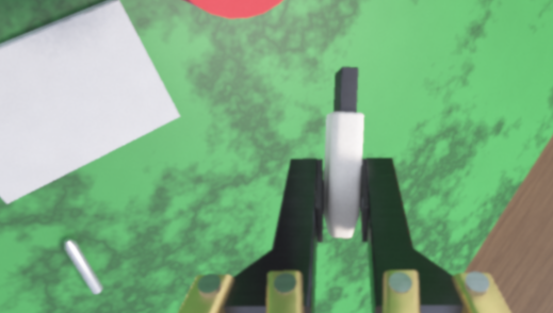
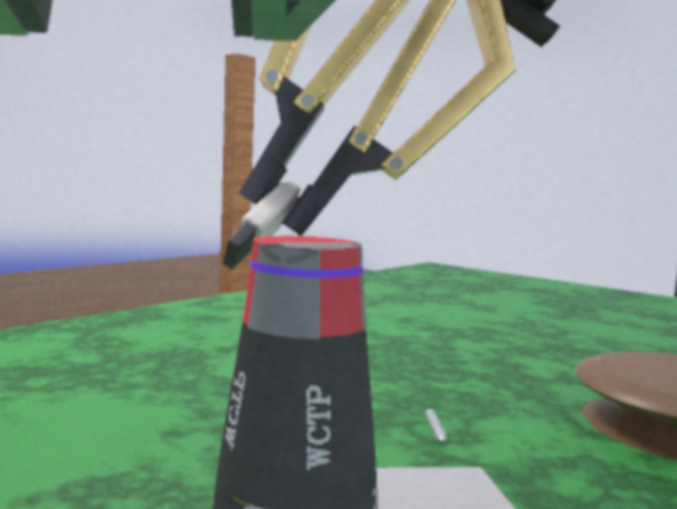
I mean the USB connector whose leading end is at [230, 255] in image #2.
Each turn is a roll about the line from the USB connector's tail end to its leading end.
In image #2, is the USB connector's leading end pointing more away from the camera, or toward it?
toward

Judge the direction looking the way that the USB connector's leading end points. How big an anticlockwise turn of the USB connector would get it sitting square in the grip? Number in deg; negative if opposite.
10

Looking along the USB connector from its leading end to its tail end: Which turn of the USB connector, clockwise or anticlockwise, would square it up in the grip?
clockwise

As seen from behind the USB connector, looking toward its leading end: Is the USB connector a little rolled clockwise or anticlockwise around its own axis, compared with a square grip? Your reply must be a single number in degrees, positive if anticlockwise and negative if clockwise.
-10
